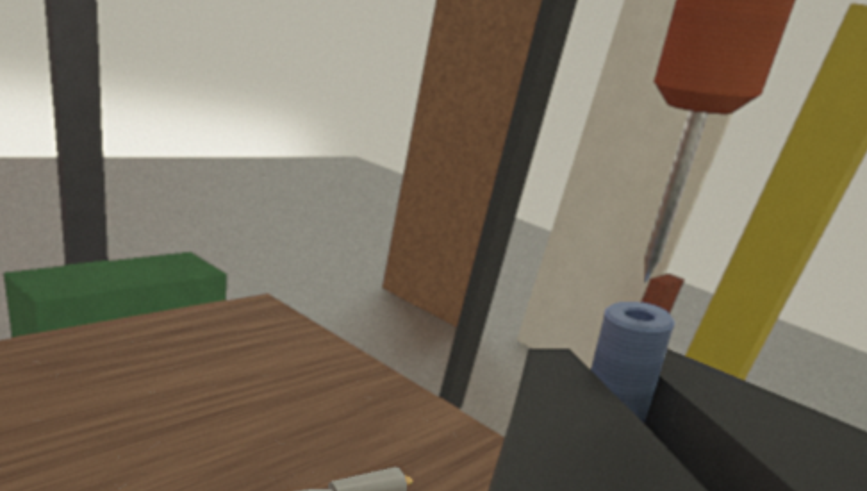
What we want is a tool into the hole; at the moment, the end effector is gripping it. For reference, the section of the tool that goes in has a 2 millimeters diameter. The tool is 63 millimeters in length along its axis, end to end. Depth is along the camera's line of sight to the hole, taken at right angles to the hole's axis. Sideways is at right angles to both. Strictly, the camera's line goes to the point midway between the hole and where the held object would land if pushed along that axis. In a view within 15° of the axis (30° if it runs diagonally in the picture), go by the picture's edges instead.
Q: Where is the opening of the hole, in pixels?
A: [640, 313]
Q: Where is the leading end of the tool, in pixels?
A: [644, 282]
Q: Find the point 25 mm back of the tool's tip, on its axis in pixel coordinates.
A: [719, 45]
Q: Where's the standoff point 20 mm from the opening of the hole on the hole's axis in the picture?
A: [689, 135]
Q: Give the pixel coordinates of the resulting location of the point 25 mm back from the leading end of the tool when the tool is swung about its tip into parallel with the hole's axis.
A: [710, 44]
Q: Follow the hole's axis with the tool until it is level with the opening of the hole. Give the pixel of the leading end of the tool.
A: [638, 305]
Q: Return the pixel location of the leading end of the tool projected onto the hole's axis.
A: [646, 290]
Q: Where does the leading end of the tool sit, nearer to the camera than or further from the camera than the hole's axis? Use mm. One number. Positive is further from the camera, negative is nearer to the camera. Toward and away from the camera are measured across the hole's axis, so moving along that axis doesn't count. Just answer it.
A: 2
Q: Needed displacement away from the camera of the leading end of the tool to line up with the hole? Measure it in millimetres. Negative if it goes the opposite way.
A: -2
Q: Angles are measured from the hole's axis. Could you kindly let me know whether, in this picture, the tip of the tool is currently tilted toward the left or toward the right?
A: The tip is tilted toward the left.
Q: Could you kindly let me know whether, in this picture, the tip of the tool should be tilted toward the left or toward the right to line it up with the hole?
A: The tip should be tilted toward the right.
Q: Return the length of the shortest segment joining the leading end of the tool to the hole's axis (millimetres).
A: 3 mm
